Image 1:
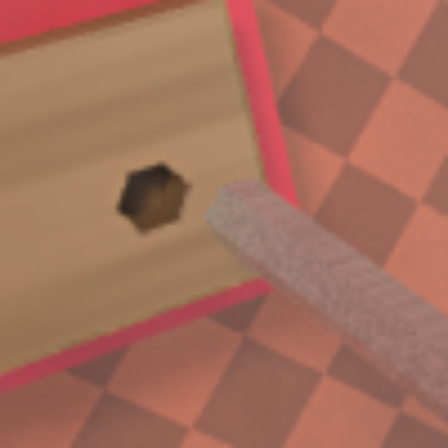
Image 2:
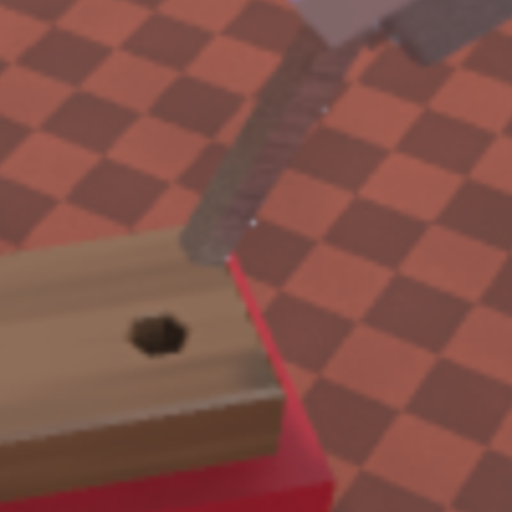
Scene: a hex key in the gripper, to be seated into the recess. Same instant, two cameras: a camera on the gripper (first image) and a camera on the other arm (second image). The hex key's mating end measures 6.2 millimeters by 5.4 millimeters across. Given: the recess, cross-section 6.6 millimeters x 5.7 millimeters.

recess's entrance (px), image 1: [154, 198]
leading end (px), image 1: [233, 208]
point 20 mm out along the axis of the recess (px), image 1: [211, 243]
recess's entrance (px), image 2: [157, 333]
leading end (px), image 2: [204, 245]
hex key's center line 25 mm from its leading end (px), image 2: [298, 92]
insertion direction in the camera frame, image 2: [0.03, 0.66, 0.75]
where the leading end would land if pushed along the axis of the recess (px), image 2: [196, 328]
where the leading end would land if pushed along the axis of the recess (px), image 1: [199, 185]
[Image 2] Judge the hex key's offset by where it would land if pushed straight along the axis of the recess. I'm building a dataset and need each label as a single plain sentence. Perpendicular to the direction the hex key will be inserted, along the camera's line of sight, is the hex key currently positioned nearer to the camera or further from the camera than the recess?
It is positioned further from the camera.
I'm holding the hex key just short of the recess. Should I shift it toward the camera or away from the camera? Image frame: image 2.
I should shift it toward the camera.
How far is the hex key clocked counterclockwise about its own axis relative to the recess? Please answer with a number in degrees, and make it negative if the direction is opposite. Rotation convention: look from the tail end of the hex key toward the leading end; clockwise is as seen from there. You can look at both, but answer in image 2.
-11
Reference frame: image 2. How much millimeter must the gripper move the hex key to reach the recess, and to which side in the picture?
4 mm to the left
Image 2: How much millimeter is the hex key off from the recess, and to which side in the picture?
4 mm to the right
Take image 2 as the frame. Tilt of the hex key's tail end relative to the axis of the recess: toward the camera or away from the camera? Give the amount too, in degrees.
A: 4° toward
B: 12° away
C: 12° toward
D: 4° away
C
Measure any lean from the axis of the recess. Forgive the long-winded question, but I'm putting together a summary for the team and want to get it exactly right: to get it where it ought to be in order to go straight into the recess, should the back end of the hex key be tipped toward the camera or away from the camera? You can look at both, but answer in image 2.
Away
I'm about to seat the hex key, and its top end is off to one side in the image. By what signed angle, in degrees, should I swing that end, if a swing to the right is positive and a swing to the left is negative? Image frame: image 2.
-16°
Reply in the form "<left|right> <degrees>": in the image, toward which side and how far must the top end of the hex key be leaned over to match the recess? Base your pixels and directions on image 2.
left 16
